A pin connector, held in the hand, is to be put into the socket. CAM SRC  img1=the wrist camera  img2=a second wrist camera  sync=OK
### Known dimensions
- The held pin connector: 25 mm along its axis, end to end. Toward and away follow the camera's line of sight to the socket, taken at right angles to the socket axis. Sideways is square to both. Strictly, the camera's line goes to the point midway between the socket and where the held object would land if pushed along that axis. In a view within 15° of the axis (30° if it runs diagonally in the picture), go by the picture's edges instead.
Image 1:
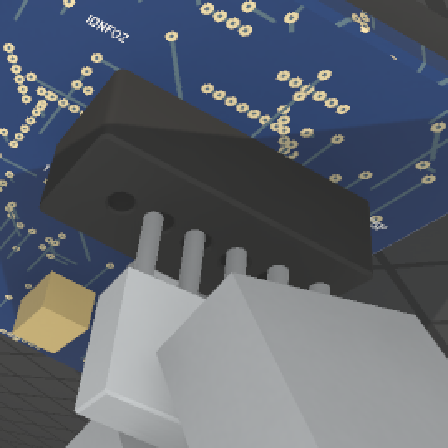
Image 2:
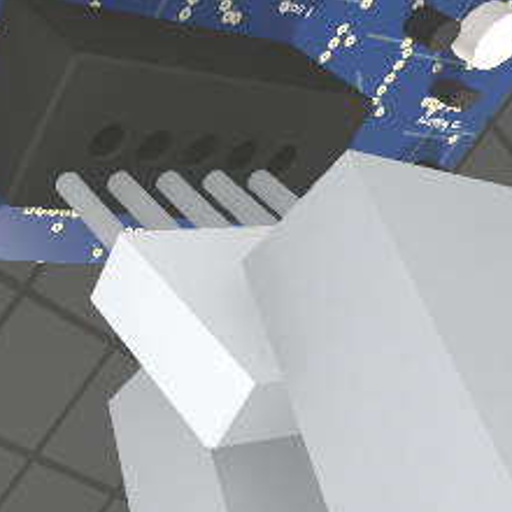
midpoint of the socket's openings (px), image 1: (197, 243)
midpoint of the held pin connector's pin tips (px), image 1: (236, 253)
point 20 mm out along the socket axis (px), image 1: (179, 391)
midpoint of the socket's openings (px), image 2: (201, 153)
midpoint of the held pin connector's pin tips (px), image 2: (166, 180)
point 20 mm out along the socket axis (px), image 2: (369, 307)
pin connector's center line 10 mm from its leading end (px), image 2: (240, 252)
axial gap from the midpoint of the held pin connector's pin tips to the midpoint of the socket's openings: 0.0012 m
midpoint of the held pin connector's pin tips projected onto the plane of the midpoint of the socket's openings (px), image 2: (158, 172)
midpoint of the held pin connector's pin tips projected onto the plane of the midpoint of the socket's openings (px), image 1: (237, 245)
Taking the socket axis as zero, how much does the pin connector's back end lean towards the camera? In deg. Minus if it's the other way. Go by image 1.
-1
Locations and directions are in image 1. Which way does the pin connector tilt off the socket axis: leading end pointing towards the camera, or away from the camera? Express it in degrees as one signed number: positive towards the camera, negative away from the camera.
1
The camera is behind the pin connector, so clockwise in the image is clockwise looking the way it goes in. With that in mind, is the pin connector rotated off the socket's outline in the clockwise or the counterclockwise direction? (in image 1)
It's rotated off in the counterclockwise direction.
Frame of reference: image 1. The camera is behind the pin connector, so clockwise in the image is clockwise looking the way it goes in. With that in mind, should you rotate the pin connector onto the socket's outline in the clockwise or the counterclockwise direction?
Rotate it in the clockwise direction.
